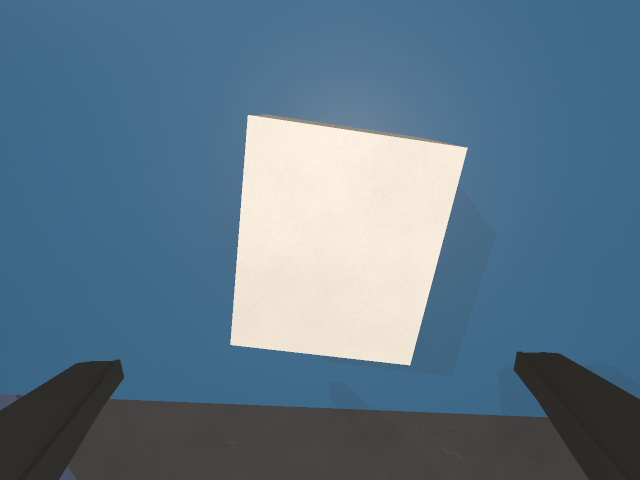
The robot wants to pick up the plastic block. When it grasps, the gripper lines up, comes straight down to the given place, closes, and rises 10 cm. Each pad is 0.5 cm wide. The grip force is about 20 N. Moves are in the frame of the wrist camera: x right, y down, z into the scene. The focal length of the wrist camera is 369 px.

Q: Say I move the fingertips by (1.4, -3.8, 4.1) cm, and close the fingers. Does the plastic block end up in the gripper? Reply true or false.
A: true

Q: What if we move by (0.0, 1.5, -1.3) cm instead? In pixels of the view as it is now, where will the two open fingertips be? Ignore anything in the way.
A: (86, 470) and (550, 460)
